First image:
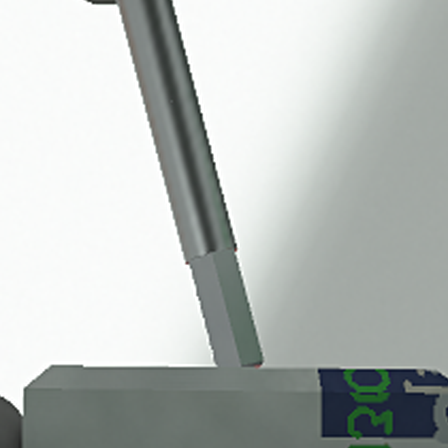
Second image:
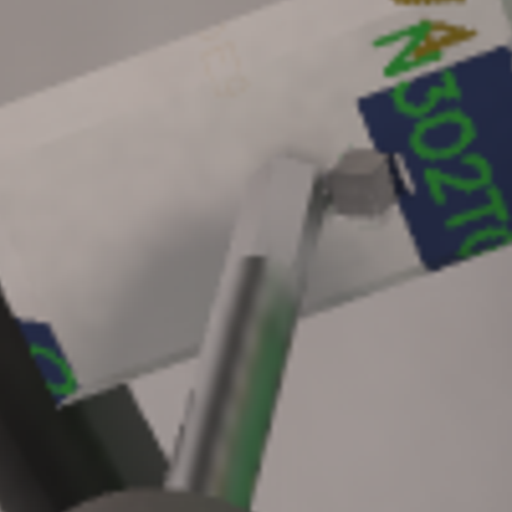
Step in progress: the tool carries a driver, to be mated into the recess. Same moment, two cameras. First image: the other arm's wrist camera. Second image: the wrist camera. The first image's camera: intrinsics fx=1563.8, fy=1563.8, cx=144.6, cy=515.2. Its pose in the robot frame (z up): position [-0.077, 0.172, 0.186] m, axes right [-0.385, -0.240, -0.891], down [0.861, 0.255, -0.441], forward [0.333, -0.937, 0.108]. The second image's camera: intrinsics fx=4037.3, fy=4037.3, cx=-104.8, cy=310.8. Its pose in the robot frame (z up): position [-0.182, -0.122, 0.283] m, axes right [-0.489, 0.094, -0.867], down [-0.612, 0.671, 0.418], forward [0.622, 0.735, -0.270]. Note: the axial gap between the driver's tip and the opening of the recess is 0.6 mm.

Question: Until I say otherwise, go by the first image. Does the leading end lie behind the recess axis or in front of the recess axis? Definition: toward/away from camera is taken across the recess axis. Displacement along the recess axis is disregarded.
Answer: Behind
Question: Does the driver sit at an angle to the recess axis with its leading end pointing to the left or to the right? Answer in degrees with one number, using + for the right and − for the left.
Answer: 15
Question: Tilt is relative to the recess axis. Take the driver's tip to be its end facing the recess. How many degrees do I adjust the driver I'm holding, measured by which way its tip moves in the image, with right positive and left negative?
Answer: -15°
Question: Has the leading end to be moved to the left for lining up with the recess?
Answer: No
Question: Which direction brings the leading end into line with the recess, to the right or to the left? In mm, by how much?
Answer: Right, 4.1 mm
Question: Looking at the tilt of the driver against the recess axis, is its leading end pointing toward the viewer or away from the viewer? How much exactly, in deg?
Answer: Away, 2°
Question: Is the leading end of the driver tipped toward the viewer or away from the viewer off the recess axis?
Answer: Away
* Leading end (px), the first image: (241, 371)
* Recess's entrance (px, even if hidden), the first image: (290, 376)
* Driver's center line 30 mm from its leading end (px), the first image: (151, 28)
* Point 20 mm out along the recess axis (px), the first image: (291, 137)
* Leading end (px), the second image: (289, 185)
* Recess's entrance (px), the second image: (365, 188)
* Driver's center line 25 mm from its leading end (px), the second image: (217, 460)
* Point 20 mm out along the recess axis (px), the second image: (408, 376)
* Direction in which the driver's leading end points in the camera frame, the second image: [0.22, -0.59, 0.77]
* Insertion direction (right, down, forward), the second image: [-0.01, -0.52, 0.85]
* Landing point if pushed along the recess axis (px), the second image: (288, 179)
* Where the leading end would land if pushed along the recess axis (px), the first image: (241, 378)
